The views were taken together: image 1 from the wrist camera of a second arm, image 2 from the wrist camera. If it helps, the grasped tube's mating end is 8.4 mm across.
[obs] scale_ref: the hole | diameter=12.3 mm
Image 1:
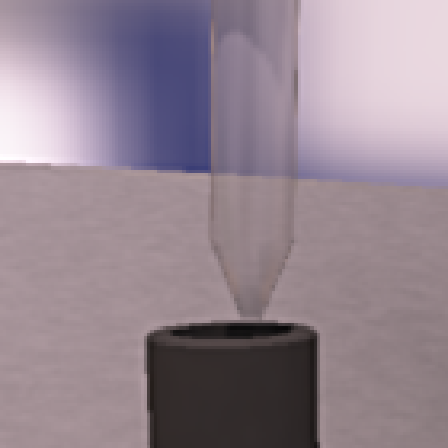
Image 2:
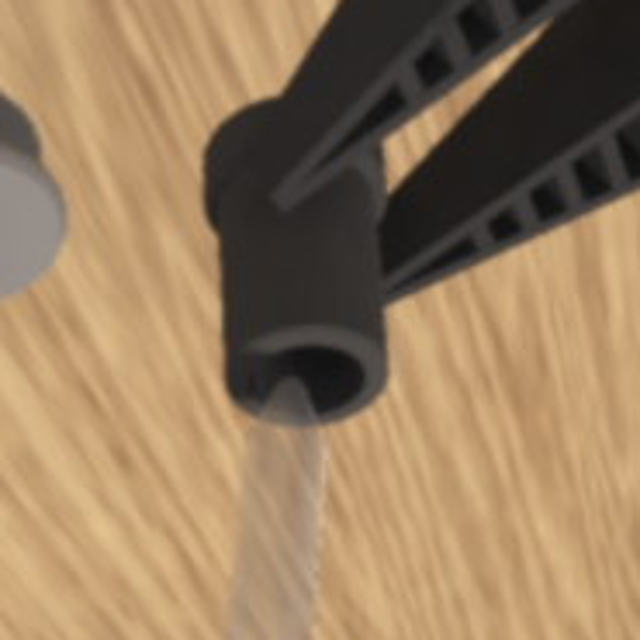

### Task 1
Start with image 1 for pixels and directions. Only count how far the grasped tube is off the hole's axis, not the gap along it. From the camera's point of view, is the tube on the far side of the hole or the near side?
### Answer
The far side

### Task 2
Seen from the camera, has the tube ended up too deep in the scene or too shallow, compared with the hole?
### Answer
Too deep

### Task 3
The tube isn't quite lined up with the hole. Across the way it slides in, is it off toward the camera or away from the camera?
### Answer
away

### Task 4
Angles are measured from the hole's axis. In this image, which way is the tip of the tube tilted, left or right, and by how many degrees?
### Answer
Left, 2 degrees

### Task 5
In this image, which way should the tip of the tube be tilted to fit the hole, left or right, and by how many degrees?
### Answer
Right, 2 degrees

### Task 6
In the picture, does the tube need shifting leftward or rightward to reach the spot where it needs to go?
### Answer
It needs shifting leftward.

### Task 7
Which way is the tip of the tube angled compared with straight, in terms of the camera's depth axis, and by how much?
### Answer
Toward the camera, 7°

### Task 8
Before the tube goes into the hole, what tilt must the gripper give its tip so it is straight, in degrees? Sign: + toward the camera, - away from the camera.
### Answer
-7°

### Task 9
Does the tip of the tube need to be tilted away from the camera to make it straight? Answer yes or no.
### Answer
yes
